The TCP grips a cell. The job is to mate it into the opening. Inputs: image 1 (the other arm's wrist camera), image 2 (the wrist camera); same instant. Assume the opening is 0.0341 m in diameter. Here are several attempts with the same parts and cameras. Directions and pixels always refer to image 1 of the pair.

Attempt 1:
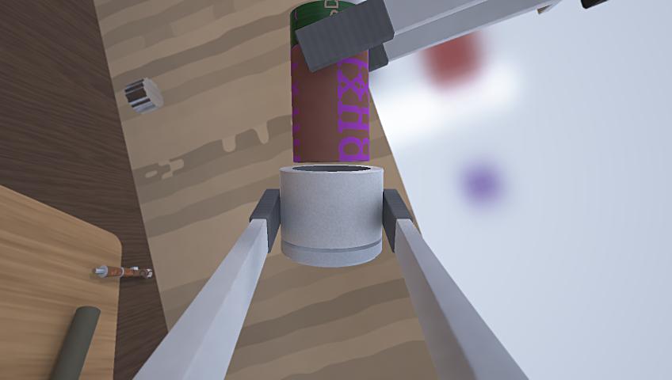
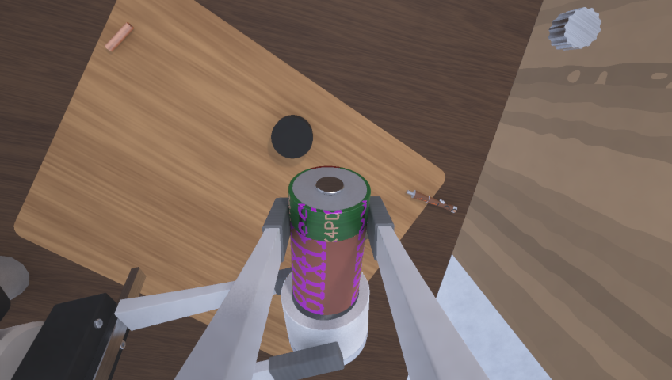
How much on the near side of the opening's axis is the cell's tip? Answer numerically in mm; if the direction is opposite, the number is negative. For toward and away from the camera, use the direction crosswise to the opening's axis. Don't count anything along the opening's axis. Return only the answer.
-0.3
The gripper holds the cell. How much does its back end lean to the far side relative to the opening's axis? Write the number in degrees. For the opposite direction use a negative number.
4.0
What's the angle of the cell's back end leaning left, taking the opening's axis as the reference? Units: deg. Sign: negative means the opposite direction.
1.1
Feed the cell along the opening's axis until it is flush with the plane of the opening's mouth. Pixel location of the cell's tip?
(331, 168)
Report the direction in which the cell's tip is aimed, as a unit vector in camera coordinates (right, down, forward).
[0.02, 1.00, 0.06]
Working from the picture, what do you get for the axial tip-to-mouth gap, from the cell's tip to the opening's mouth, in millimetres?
2.5

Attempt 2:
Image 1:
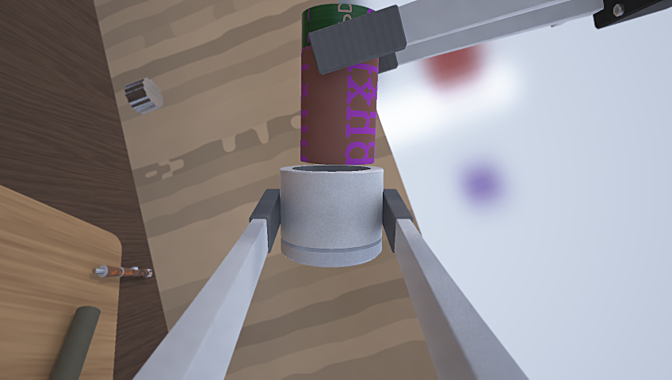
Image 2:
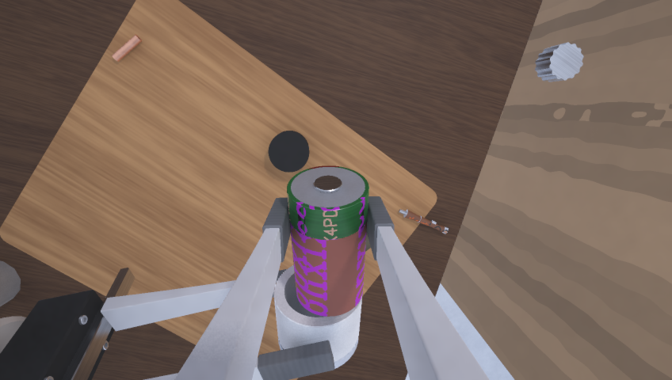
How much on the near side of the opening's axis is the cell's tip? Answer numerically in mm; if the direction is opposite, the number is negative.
-5.4
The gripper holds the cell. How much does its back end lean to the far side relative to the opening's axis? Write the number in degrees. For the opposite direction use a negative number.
-1.5
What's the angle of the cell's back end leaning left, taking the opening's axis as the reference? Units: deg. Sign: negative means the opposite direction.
-1.3
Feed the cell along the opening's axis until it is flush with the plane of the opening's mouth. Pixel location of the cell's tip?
(337, 167)
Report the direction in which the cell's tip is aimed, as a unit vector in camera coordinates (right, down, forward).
[-0.03, 0.99, 0.16]
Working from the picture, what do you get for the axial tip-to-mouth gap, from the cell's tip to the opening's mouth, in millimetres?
2.4

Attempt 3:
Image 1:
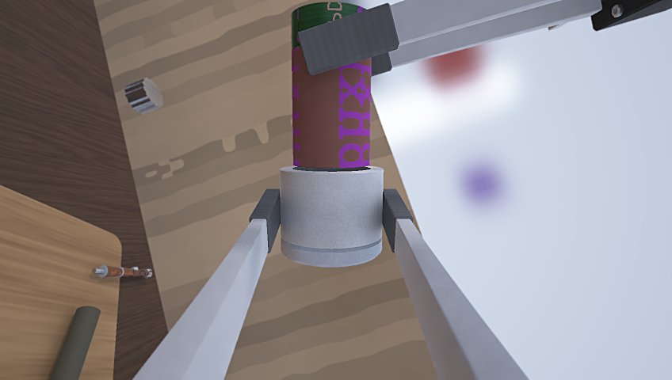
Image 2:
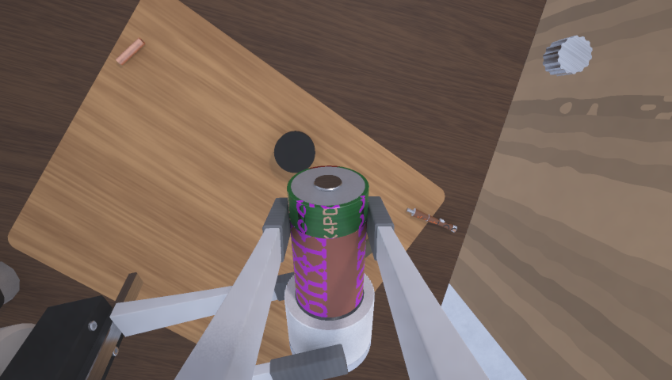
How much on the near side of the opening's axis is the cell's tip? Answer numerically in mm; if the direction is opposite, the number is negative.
0.0
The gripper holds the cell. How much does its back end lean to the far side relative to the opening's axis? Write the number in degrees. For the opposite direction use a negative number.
0.0
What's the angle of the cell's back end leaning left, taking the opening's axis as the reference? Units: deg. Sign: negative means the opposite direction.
0.0
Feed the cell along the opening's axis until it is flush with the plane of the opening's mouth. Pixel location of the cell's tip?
(331, 168)
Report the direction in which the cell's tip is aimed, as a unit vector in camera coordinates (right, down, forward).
[0.00, 0.99, 0.13]
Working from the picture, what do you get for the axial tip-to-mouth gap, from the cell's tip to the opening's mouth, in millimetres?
1.1

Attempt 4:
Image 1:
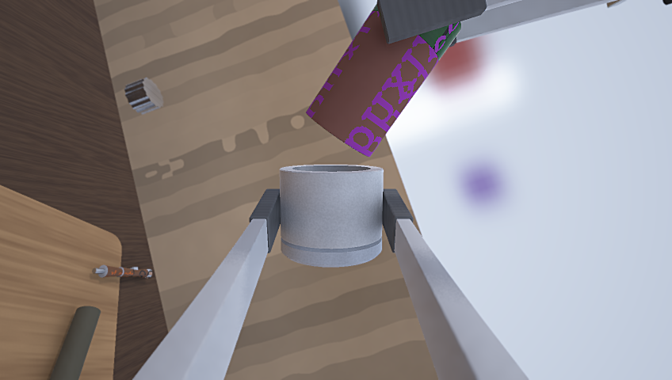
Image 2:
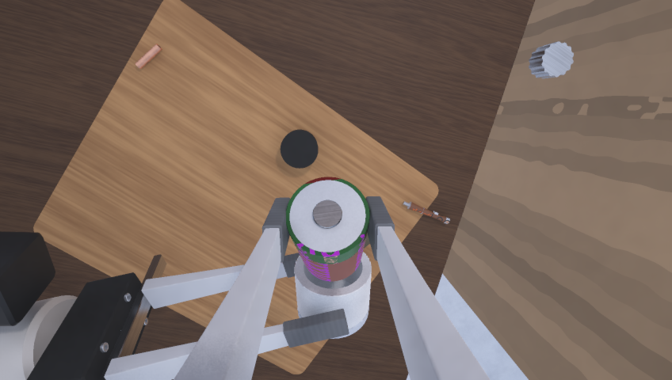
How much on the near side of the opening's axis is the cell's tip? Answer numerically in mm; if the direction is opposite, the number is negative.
0.8
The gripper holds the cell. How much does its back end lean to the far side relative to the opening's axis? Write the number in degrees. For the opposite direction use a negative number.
-6.3
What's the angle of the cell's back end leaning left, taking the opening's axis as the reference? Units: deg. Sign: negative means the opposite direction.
-34.3
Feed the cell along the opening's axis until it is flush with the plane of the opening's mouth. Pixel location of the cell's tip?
(337, 168)
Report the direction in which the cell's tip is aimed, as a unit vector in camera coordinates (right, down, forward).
[-0.57, 0.80, 0.20]
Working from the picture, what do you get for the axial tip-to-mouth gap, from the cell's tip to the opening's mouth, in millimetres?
14.2
